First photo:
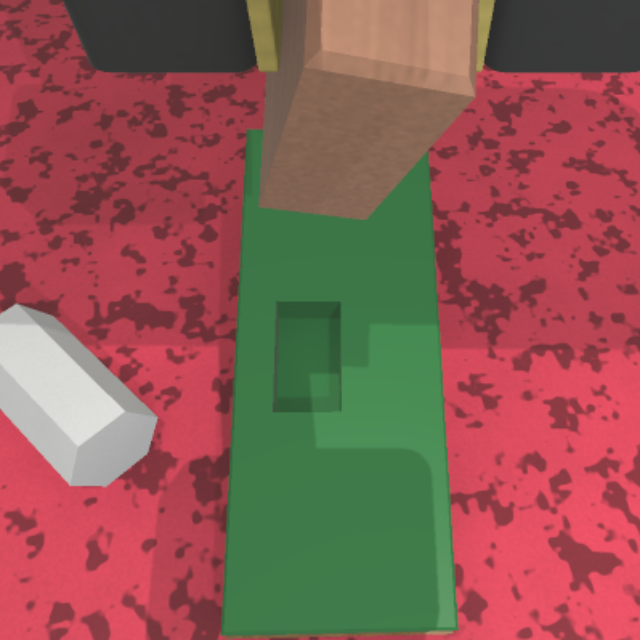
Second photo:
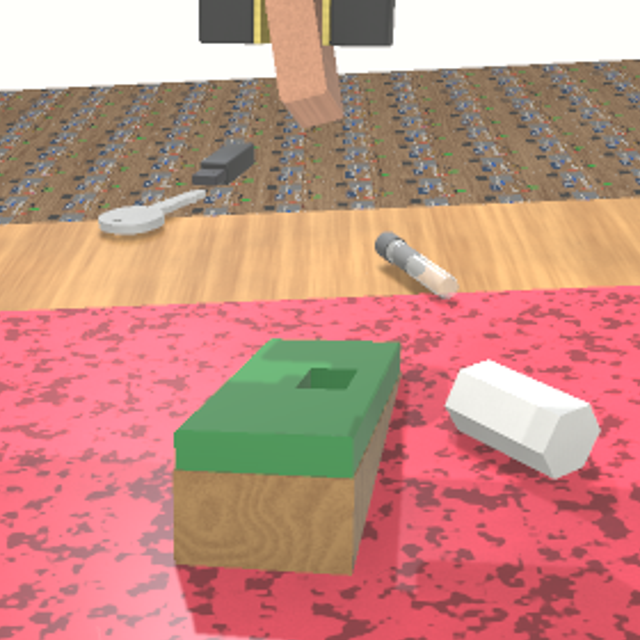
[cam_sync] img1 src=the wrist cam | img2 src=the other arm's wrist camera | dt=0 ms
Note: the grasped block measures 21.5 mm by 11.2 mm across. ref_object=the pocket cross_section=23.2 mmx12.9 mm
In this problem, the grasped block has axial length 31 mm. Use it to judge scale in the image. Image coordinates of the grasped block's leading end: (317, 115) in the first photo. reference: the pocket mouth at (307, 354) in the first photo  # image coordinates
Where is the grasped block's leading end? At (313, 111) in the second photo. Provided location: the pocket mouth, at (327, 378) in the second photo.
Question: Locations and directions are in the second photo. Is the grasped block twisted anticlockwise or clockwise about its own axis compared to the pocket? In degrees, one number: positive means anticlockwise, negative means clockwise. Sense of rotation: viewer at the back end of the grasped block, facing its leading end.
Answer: -1.3
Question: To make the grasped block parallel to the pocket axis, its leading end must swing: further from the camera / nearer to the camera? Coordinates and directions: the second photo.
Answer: further
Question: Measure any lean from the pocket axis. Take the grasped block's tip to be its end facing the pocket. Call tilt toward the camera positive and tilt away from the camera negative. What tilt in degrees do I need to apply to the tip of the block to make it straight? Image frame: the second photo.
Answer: -19.7°
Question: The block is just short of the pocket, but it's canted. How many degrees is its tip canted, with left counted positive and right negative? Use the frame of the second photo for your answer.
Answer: -8.7°
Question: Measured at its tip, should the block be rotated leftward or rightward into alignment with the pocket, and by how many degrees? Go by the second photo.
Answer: Leftward, 8.7°
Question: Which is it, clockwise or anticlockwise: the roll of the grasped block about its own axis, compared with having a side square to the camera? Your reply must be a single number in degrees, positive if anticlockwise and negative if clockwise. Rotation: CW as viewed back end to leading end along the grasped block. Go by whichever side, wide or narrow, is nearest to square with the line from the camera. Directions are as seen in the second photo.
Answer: -9.5
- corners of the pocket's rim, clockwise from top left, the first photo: (276, 301), (340, 301), (341, 411), (272, 412)
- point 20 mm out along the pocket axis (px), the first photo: (302, 307)
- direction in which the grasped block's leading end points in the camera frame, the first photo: [-0.25, 0.04, 0.97]
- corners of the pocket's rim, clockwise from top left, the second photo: (311, 368), (358, 369), (346, 389), (295, 388)
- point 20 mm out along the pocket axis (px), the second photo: (328, 300)
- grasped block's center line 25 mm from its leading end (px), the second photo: (297, 7)
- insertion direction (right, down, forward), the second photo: [0.01, 0.93, 0.36]
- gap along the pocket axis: 65.0 mm
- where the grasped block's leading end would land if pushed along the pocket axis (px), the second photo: (314, 377)
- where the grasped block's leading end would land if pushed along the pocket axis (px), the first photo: (326, 355)
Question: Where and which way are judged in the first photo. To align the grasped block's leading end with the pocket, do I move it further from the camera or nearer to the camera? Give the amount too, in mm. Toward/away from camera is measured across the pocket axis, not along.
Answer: further, 0.4 mm
